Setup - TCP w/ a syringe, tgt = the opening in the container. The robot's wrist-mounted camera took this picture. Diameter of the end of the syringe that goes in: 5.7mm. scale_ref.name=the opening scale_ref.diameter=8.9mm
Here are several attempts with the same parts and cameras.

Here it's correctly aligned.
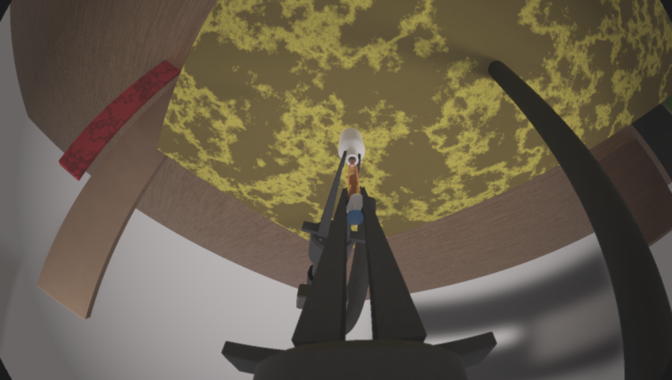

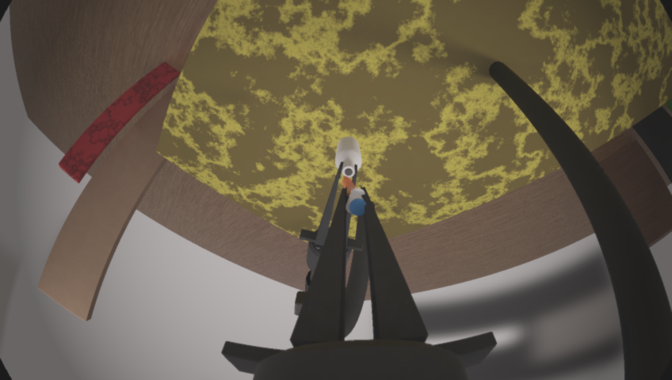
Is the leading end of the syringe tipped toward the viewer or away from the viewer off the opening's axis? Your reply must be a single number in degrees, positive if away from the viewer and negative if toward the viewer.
13

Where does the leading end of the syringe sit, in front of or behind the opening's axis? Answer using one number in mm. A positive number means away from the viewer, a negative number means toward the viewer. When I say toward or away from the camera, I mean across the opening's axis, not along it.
6.3
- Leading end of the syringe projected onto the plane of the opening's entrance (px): (345, 177)

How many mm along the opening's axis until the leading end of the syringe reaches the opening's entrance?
Hard to tell from this far: about 0 to 24 mm. A closer look would help.

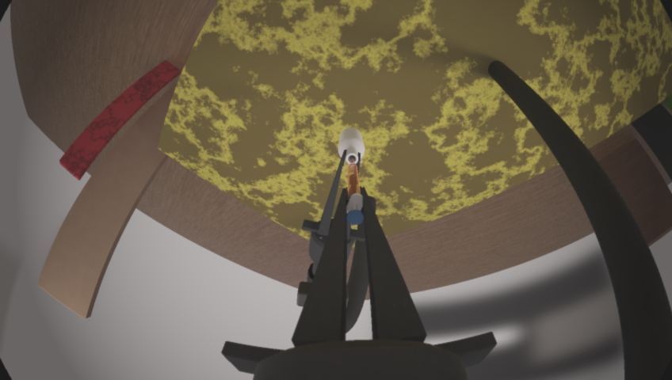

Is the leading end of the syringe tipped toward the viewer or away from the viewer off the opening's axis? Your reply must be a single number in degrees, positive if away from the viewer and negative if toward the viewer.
0

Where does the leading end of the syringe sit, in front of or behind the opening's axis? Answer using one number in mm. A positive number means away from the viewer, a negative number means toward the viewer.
0.0
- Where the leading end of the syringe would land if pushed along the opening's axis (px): (352, 159)

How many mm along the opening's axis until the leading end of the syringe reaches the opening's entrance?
Hard to tell from this far: about 2 to 29 mm. A closer look would help.

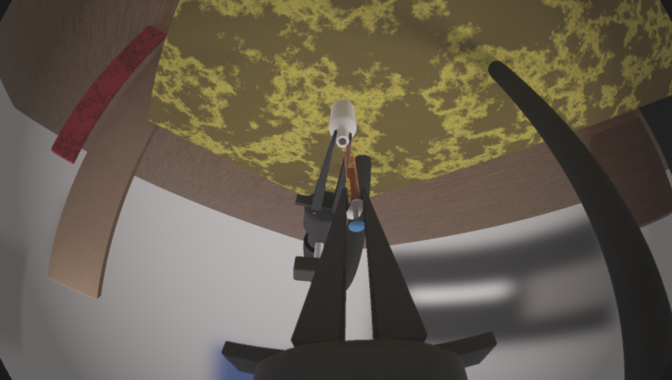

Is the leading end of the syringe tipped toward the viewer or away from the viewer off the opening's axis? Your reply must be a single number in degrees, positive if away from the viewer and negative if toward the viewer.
0

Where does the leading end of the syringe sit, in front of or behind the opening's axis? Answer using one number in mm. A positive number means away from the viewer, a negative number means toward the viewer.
1.2
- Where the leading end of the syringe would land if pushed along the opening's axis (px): (347, 142)
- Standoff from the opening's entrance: 6.1 mm
